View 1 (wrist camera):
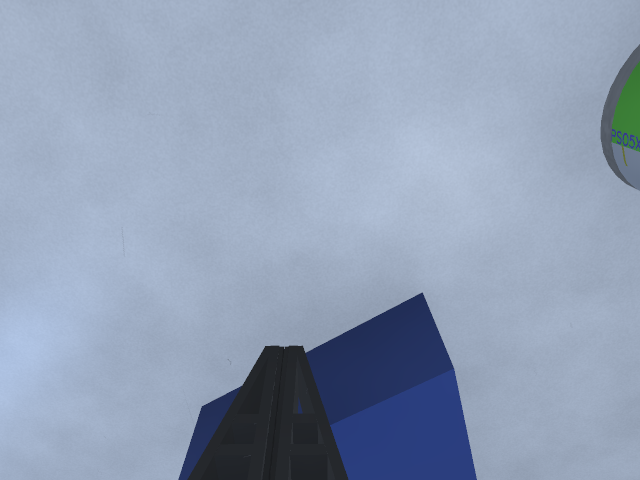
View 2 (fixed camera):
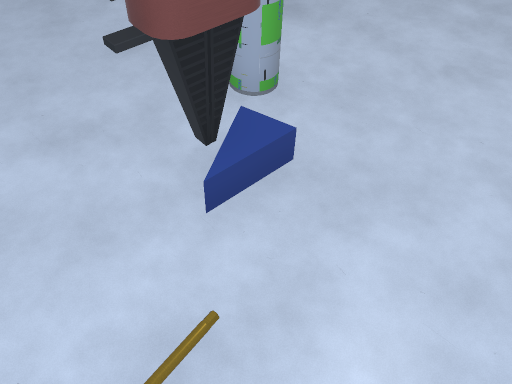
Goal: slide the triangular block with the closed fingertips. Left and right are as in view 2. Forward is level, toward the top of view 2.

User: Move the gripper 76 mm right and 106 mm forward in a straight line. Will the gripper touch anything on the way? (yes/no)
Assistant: yes
